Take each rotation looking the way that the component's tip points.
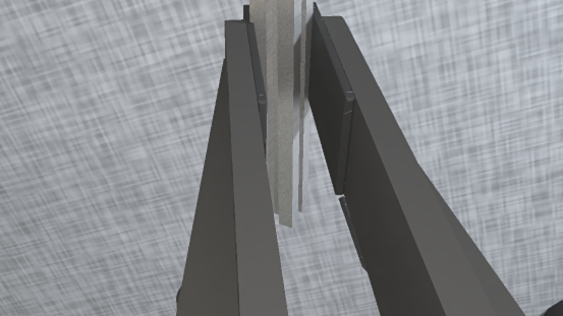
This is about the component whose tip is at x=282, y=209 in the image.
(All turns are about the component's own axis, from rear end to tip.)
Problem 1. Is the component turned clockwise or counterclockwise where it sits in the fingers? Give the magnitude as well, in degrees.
clockwise, 31°
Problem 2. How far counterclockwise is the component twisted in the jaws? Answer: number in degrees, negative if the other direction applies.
-31
